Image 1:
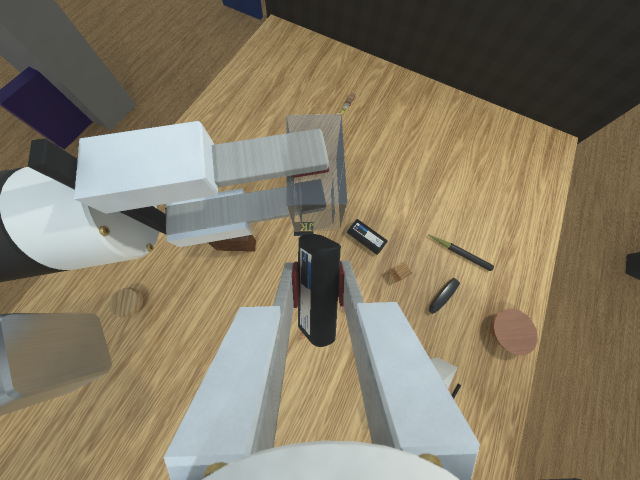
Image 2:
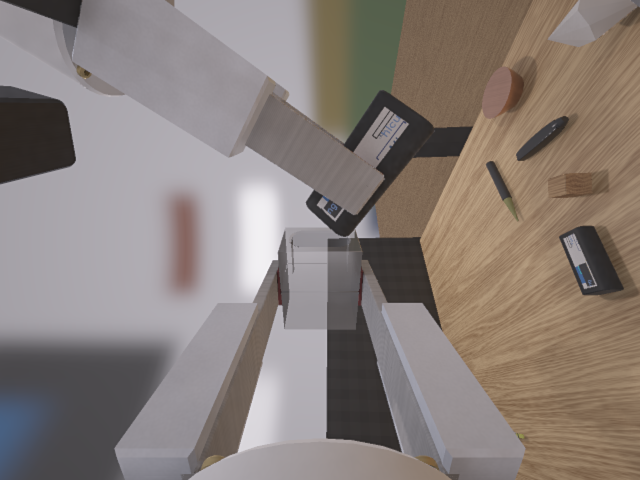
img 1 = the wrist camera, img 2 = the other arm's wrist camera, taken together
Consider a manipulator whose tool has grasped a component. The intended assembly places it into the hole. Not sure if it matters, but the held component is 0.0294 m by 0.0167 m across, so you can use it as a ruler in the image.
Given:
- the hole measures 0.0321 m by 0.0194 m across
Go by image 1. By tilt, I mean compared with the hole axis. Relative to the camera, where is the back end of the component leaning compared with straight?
Away from the camera
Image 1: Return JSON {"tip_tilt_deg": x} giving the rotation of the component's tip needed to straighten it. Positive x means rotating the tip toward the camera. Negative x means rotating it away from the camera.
{"tip_tilt_deg": -33}
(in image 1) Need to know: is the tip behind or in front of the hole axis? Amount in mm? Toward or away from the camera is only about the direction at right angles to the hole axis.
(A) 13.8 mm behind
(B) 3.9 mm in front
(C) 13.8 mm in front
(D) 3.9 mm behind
D
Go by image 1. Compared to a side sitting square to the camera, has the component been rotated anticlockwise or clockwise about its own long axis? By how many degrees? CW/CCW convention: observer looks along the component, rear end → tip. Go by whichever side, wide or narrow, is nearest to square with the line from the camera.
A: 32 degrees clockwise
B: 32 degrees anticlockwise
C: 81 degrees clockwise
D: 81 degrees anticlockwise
A
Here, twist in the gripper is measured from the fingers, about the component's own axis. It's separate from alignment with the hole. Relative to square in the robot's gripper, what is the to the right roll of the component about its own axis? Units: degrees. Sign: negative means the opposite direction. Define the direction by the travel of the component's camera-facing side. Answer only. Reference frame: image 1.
30
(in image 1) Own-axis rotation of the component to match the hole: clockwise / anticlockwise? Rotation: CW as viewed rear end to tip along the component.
anticlockwise
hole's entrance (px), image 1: (317, 219)
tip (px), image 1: (318, 240)
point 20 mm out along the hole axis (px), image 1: (318, 254)
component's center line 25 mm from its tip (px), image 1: (317, 280)
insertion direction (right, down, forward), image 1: [-0.03, -0.96, 0.27]
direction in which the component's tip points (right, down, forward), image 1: [0.03, -0.95, -0.30]
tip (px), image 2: (327, 219)
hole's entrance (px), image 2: (319, 238)
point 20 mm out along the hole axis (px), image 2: (319, 203)
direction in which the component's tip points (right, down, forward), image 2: [-0.55, 0.72, 0.42]
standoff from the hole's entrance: 11.2 mm
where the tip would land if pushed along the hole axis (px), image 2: (327, 237)
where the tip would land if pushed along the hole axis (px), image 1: (318, 222)
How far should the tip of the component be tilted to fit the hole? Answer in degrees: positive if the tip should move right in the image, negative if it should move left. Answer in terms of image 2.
+33°
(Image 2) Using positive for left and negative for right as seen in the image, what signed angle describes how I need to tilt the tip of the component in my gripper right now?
-33°
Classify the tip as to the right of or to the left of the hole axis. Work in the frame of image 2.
right
